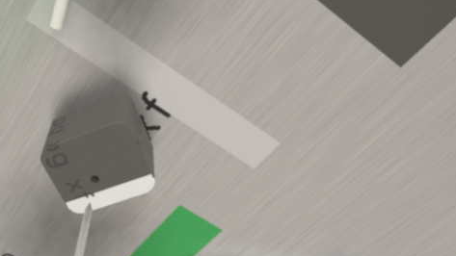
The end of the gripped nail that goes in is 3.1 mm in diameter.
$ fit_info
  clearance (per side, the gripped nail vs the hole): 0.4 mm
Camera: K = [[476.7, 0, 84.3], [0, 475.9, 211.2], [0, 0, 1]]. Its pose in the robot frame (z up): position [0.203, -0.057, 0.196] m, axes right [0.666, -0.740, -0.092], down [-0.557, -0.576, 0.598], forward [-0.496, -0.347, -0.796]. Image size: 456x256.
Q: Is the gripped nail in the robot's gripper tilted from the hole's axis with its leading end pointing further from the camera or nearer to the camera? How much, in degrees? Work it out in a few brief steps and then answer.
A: If it were straight, the gripped nail would be seen about 36° from end-on
It's seen about 39° from end-on
Its rear end leans 39 - 36 = 3° further from the camera, so its leading end points nearer to the camera
=> nearer, 3°
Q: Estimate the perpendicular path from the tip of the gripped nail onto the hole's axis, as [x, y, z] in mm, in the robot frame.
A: [6.7, 4.1, 0.0]
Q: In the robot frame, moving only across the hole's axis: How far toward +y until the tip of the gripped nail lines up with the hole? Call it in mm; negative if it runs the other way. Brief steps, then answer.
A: Move to the right ≈ 0.6 mm, along [0.59, -0.81, 0.00]
Move further from the camera ≈ -7.9 mm, along [-0.81, -0.59, 0.00]
y: 0.6 × -0.81 + -7.9 × -0.59 = 4.2 mm
=> +4.2
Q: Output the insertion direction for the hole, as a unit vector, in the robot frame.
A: [0.00, 0.00, -1.00]
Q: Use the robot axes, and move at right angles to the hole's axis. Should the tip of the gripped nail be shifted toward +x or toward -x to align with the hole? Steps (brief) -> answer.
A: Move to the right ≈ 0.6 mm, along [0.59, -0.81, 0.00]
Move further from the camera ≈ -7.9 mm, along [-0.81, -0.59, 0.00]
x: 0.6 × 0.59 + -7.9 × -0.81 = 6.8 mm
=> +x
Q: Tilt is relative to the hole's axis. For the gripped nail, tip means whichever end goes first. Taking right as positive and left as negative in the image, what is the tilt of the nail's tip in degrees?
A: 2°
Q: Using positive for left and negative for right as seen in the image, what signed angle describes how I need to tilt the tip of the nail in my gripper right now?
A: 2°
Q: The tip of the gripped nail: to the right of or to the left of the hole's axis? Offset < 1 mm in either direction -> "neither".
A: neither
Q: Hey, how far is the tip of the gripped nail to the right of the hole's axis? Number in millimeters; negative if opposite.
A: -0.6
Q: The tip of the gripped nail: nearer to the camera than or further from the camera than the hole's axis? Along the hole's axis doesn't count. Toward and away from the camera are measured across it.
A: further
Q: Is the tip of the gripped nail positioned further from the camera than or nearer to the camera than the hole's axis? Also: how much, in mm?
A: further, 7.9 mm
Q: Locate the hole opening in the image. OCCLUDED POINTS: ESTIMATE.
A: (94,179)
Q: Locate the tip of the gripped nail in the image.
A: (90,203)
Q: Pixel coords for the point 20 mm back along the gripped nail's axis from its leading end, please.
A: (83,234)
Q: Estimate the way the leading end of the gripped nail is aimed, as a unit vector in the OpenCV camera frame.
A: [0.14, -0.63, 0.77]
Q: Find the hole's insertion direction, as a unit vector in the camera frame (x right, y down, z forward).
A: [0.09, -0.60, 0.80]
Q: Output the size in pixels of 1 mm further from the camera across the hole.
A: 2.0
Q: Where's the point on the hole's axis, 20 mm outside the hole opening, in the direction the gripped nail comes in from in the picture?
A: (90,207)
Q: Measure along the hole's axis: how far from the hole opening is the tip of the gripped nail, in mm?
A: 6.4 mm
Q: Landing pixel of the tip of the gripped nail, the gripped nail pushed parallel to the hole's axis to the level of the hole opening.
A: (91,194)
